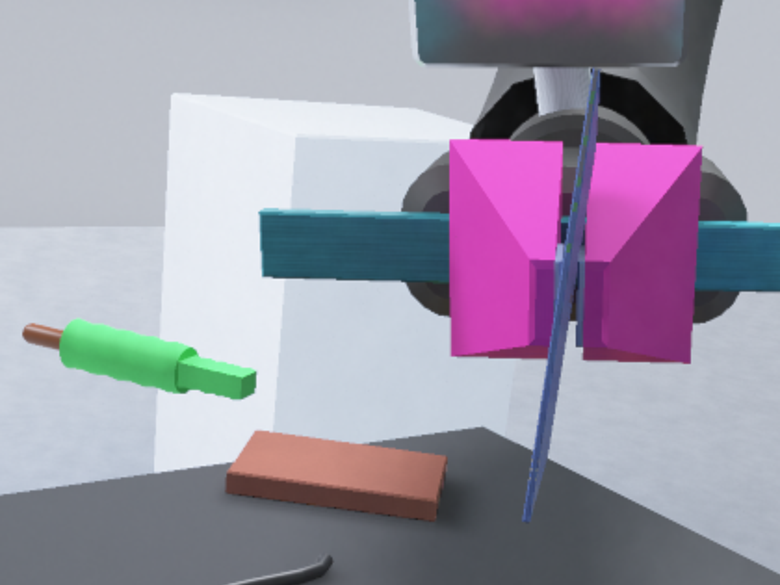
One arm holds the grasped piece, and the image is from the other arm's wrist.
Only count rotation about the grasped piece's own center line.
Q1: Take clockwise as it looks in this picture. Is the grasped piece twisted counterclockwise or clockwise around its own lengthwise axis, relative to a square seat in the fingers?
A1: clockwise
